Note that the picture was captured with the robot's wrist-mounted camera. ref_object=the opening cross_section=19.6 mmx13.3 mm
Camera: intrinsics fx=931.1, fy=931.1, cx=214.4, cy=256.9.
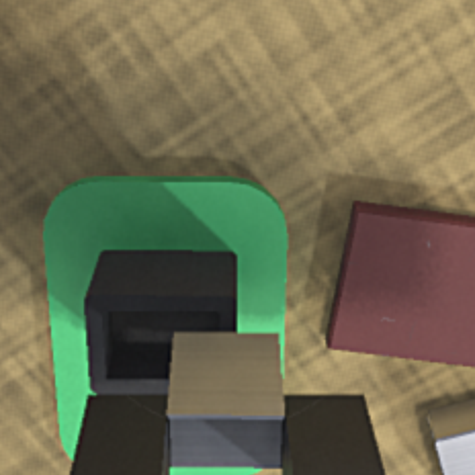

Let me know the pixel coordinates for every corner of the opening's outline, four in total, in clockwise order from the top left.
(101, 310), (219, 311), (219, 380), (105, 379)
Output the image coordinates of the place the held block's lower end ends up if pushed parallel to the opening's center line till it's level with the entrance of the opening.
(226, 346)
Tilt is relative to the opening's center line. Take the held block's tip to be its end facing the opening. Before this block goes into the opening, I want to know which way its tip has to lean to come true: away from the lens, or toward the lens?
Away from the lens
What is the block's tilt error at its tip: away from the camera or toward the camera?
The tip is off by 9° toward the camera.
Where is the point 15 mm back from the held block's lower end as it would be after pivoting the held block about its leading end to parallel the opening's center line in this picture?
(225, 406)
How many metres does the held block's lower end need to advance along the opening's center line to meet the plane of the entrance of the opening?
0.004 m
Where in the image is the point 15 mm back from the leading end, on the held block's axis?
(225, 419)
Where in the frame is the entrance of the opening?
(161, 346)
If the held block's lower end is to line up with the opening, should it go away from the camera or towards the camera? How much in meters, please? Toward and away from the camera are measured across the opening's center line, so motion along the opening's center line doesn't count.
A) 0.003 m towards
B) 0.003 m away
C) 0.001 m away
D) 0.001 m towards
C
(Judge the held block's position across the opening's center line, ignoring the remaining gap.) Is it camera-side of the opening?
Yes.
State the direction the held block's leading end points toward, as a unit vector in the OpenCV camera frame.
[0.02, -0.54, 0.84]
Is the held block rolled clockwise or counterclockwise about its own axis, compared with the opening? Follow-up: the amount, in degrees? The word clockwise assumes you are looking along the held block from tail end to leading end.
0 deg
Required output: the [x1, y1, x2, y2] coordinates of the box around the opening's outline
[101, 310, 219, 380]
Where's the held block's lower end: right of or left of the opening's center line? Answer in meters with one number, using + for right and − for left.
+0.011
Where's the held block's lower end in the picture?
(226, 356)
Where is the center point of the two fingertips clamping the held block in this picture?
(225, 423)
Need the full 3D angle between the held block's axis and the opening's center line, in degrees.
9
